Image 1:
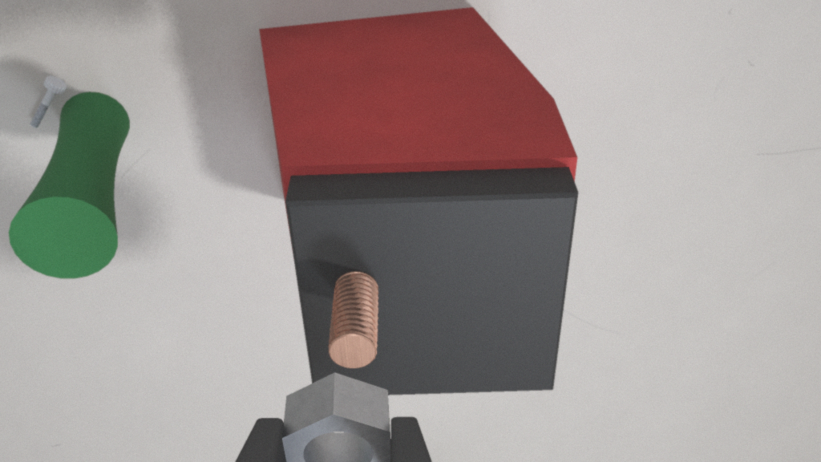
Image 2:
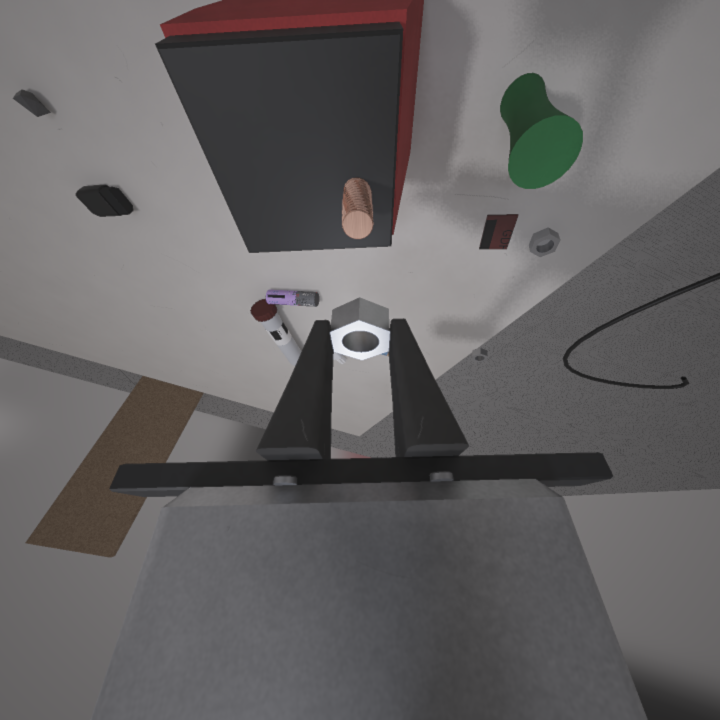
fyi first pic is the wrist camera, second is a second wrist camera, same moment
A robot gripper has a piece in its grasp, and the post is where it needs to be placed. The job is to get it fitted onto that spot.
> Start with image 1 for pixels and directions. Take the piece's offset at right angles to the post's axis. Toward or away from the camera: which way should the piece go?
Away from the camera
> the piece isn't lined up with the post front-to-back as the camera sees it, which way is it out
forward, toward the camera
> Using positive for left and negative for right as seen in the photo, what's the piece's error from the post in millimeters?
+1.9 mm
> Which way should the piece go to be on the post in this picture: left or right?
right
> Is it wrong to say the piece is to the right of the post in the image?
Yes
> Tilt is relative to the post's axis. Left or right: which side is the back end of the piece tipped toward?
Right
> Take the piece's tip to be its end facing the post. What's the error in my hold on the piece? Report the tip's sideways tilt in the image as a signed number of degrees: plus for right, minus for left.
-2°
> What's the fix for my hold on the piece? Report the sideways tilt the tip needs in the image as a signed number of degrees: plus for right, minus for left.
2°
